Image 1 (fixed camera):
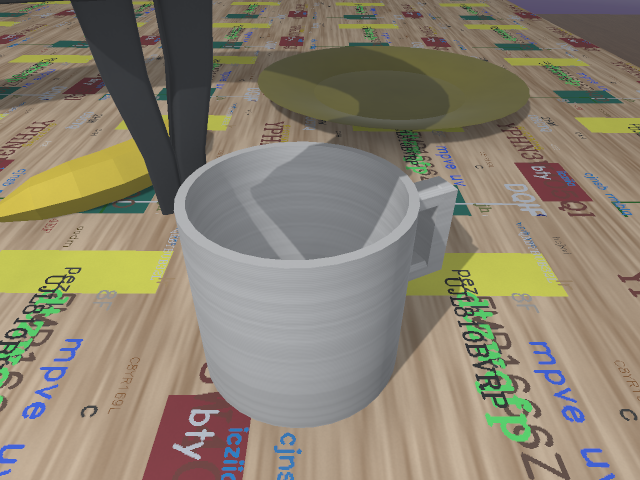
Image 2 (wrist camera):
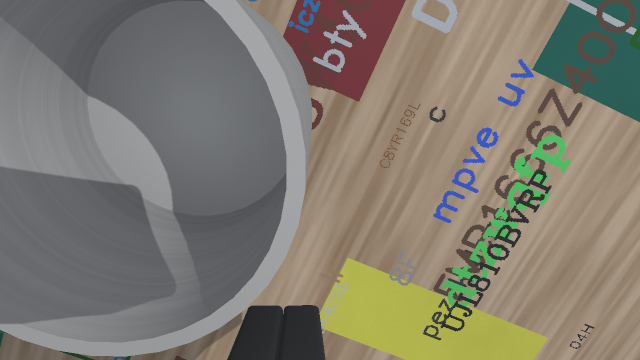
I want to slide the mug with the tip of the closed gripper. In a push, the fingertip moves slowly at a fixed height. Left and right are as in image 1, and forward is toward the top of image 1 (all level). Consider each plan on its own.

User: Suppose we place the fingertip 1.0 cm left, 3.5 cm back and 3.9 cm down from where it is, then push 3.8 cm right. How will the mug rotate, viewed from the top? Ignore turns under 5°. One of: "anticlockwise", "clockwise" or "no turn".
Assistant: no turn

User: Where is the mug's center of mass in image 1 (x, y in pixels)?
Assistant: (313, 284)

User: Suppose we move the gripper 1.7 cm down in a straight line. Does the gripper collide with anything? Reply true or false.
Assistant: false

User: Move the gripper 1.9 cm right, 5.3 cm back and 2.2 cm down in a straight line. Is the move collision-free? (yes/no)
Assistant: no
